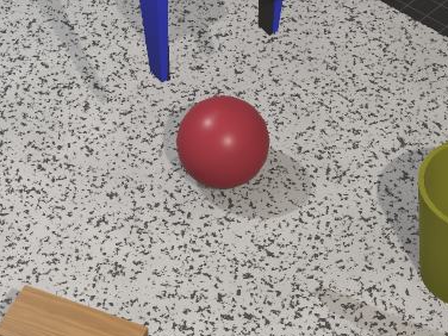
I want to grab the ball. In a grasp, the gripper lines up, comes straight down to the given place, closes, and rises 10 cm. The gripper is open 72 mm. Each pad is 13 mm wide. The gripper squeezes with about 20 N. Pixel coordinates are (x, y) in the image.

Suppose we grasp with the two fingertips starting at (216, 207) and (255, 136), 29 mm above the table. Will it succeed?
No
